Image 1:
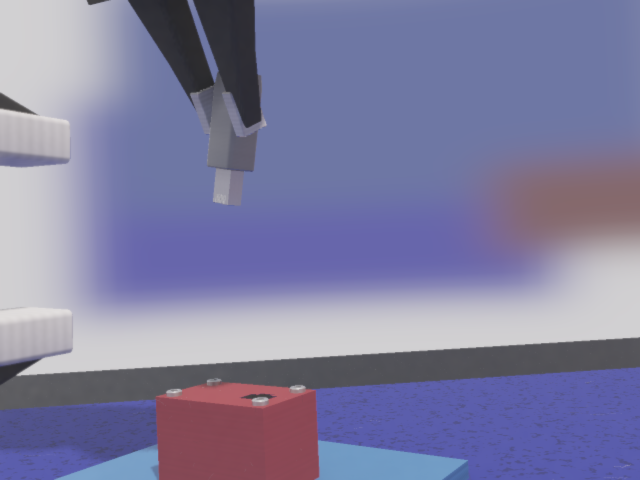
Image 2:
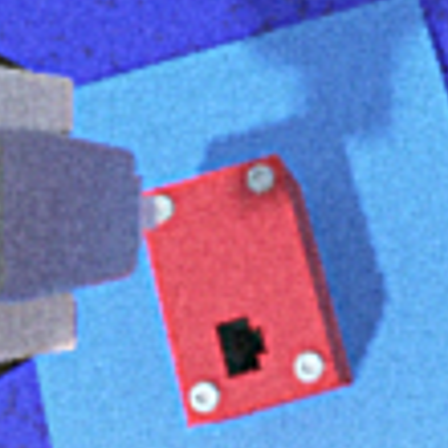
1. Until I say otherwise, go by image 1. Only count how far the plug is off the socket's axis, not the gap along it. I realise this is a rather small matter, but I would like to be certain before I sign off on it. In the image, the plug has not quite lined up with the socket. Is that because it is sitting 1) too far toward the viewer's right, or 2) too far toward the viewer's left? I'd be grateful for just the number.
2

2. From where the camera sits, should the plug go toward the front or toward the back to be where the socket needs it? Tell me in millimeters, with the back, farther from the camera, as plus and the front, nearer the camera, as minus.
-13.4 mm

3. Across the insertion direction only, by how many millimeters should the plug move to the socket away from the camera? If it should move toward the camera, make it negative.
-13.4 mm

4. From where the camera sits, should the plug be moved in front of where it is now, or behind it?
in front

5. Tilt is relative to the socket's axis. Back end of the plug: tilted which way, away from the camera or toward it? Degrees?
Toward the camera, 8°

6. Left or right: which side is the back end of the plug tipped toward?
Right

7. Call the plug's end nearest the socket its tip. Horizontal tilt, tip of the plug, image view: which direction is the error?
Left

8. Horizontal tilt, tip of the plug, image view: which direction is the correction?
Right
